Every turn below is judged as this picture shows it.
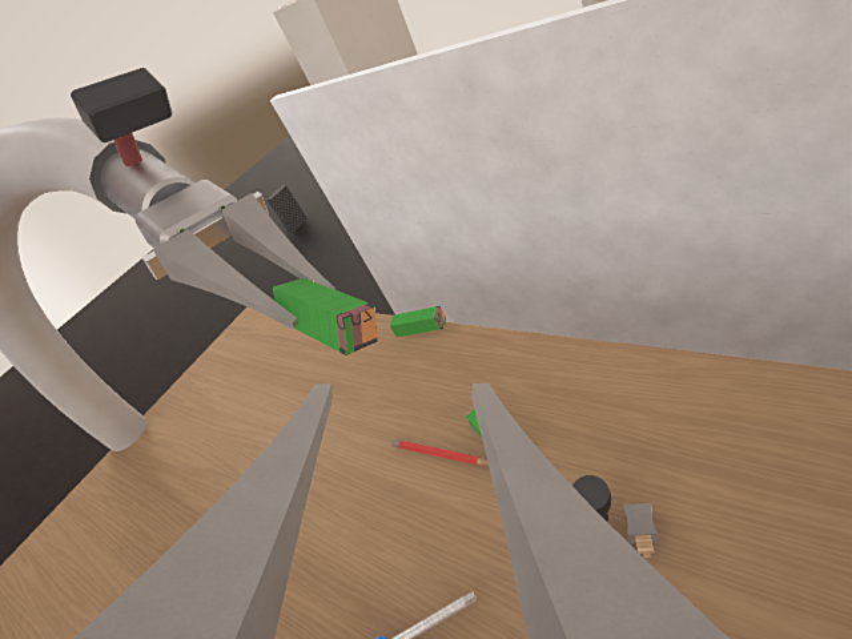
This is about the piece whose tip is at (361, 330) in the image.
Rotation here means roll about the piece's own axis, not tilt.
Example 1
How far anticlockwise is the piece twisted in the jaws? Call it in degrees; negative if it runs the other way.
-19
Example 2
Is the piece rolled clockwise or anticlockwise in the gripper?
clockwise
